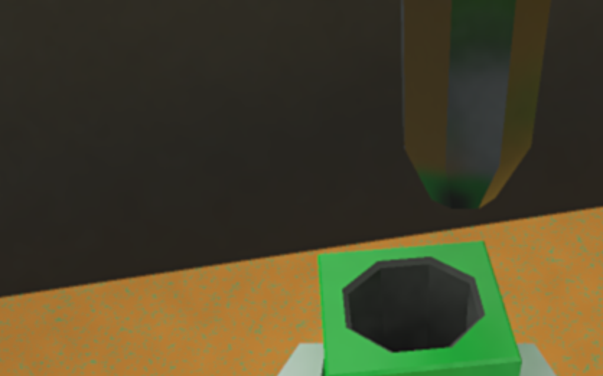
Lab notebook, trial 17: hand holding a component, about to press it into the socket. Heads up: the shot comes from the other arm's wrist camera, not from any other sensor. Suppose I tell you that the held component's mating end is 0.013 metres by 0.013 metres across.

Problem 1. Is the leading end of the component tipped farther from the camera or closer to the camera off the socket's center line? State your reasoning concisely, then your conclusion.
Leading end at (462, 191)
10 mm back along its center line: (467, 100)
If it were straight, that would be at (467, 102)
The difference has a component of 2.4 px farther from the camera
At about 4.87 px/mm, that's 2.4 / 4.87 = 0.5 mm
Its rear end leans asin(0.5 / 10) = 3° that way, so its leading end points closer to the camera
Answer: closer
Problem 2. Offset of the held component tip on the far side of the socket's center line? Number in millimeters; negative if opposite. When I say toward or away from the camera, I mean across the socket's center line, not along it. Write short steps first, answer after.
Leading end at (462, 191), socket at (412, 301)
Gap along the axis ≈ 10.1 mm
Pushed straight in, it lands at (457, 264)
Its miss has a component of 38.0 px farther from the camera
Scale that way ≈ 5.41 px/mm
Offset = 38.0 / 5.41 = 7.0 mm
Answer: 7.0
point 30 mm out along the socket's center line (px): (410, 24)
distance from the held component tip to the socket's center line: 8.8 mm
